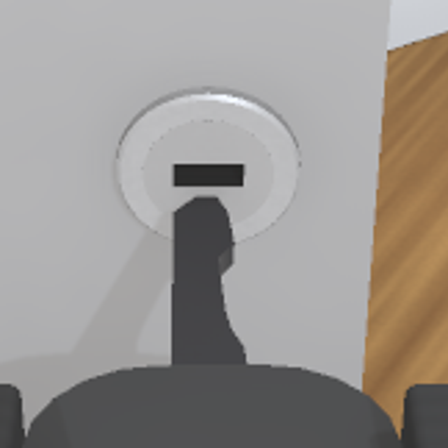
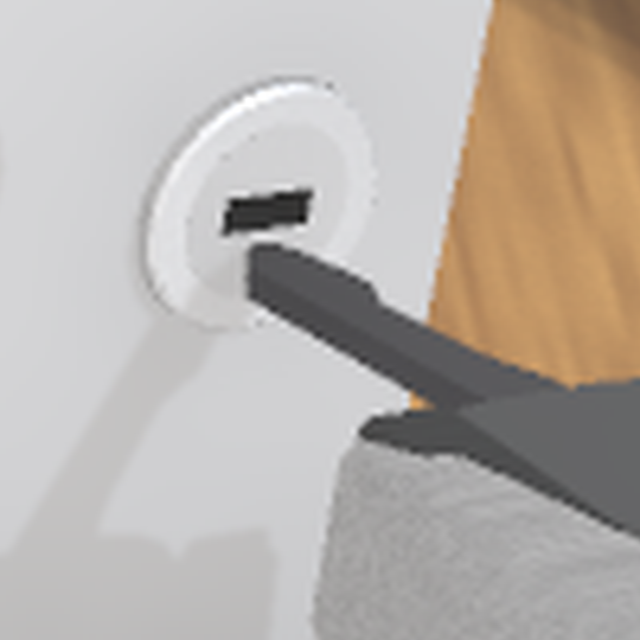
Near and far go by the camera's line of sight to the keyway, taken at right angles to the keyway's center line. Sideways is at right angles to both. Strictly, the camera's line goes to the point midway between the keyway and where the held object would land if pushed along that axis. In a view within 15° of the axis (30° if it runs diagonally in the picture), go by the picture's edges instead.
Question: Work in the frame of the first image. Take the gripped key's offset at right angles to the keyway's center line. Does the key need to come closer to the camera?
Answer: Yes.
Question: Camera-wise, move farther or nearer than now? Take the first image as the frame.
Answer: Nearer
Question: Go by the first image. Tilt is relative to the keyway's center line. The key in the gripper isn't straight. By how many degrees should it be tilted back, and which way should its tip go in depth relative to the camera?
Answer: 5.9°, tip toward the camera
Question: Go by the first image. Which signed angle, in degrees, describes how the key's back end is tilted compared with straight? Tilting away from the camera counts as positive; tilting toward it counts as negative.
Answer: -5.9°
